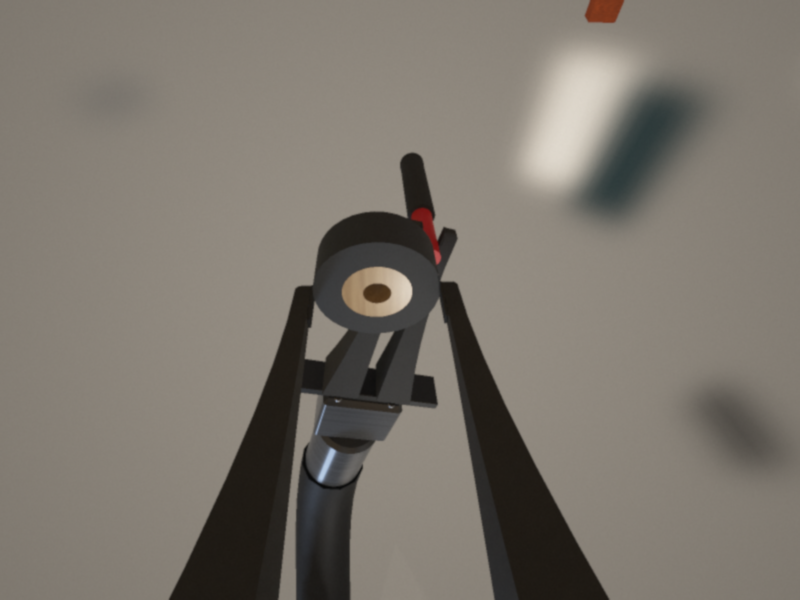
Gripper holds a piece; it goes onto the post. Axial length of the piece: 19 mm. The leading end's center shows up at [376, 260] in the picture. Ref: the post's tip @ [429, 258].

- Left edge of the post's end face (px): [417, 260]
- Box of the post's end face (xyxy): [417, 249, 440, 267]
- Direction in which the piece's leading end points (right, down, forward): [-0.05, -0.72, 0.69]
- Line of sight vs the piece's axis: 40 degrees
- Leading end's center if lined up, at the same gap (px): [431, 270]
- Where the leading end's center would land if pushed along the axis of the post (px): [375, 248]

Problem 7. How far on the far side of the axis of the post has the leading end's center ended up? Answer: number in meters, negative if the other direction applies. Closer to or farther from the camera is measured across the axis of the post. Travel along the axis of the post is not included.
-0.0090

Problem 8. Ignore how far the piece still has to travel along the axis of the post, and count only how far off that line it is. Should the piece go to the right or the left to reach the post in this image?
The right

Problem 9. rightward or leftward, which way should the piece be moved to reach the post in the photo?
rightward
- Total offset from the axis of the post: 0.0235 m
